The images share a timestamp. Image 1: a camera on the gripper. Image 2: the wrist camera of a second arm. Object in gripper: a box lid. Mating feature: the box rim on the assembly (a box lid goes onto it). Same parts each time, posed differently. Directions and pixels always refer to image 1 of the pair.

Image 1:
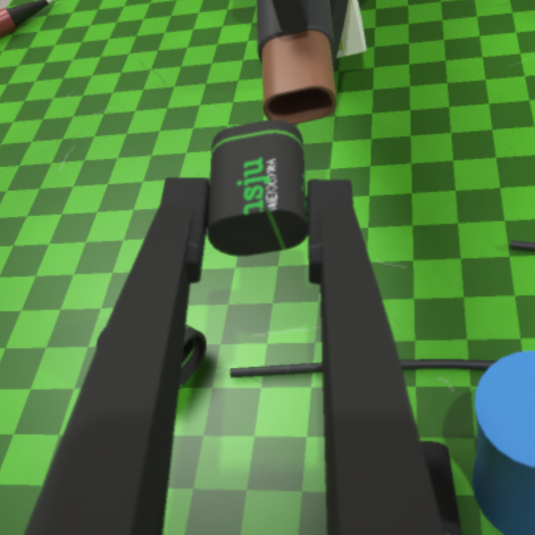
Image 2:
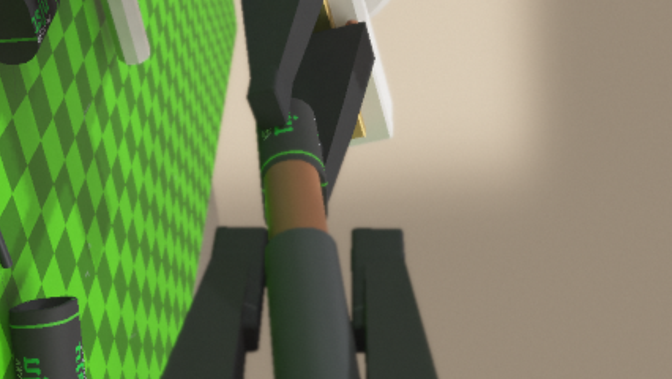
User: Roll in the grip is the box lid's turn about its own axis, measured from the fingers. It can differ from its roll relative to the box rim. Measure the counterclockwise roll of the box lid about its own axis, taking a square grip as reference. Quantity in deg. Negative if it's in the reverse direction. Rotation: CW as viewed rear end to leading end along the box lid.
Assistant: 14

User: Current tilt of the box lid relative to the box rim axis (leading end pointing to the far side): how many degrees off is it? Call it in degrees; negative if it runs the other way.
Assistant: 0

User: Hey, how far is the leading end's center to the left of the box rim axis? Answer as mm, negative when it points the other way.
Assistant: 10.4

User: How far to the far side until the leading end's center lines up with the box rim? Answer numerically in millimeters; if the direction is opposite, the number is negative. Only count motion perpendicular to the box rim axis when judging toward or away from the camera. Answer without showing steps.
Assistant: -1.2

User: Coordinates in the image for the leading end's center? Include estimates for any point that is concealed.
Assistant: (257, 144)

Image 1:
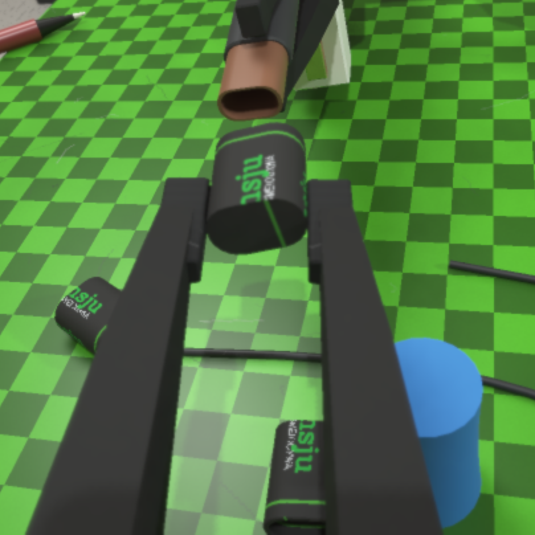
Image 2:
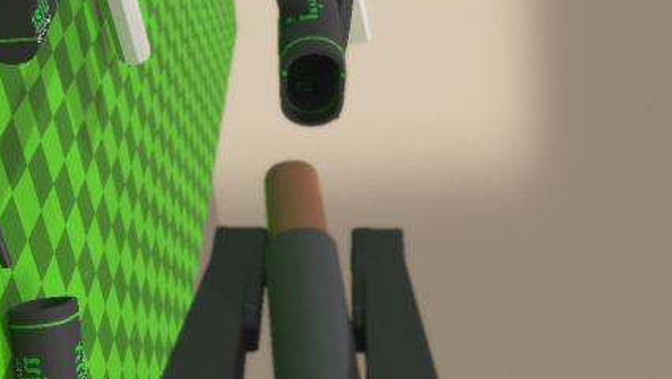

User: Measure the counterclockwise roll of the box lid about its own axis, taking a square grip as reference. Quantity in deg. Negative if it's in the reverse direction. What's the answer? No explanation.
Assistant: 16

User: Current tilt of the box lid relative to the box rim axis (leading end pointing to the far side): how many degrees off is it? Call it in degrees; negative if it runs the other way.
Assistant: 4

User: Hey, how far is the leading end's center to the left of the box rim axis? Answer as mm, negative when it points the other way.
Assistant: -4.5

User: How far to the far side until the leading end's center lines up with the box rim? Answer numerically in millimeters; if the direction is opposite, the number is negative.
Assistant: 9.3

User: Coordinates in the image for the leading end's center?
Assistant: (260, 149)

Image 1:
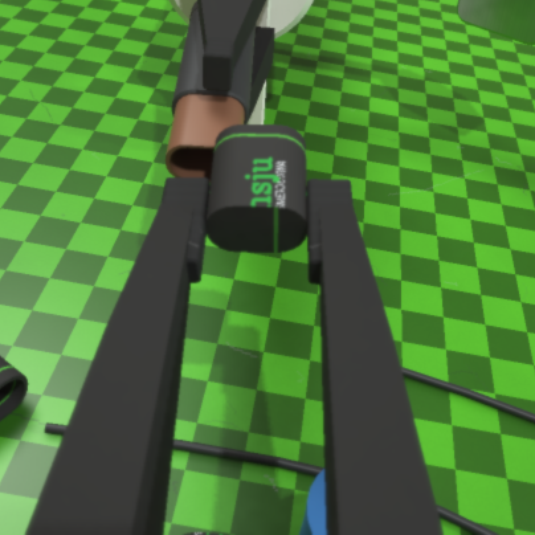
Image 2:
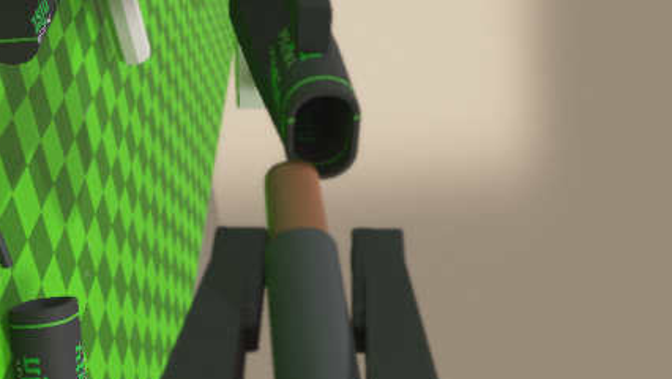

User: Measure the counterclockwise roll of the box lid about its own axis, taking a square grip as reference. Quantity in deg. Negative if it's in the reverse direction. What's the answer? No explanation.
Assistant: 0

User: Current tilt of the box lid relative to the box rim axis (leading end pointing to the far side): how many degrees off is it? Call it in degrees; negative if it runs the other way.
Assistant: -3

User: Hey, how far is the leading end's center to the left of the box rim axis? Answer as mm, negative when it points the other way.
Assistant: -13.2

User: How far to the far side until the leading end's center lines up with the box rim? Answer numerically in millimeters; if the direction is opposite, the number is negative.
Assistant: 7.2

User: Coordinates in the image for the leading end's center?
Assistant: (260, 147)
